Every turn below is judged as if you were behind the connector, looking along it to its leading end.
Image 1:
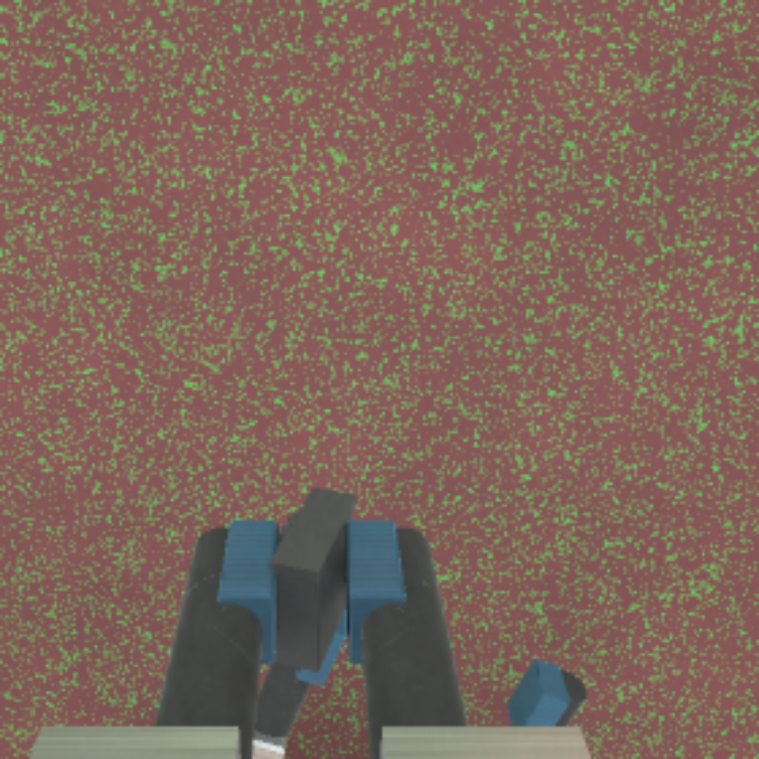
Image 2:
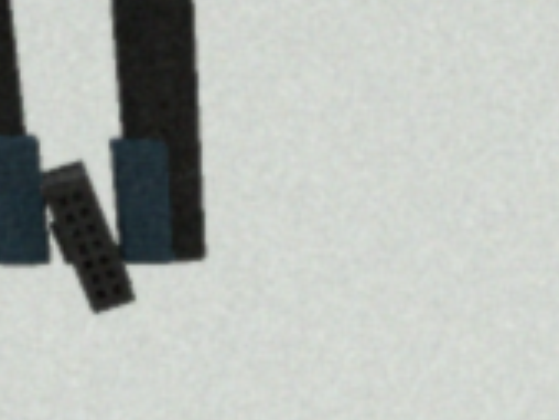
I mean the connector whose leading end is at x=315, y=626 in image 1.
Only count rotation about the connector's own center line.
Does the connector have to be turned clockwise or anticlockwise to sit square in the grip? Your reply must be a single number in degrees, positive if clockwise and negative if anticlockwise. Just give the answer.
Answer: -18
